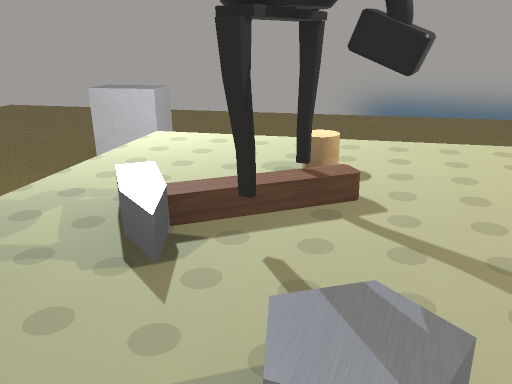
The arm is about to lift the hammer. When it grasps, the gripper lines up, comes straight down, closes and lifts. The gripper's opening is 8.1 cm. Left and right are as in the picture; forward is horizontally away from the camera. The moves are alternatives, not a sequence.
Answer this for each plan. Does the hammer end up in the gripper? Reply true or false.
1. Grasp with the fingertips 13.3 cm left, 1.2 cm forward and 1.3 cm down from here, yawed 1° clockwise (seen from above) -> false
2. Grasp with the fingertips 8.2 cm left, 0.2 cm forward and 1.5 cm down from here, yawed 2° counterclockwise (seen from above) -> false
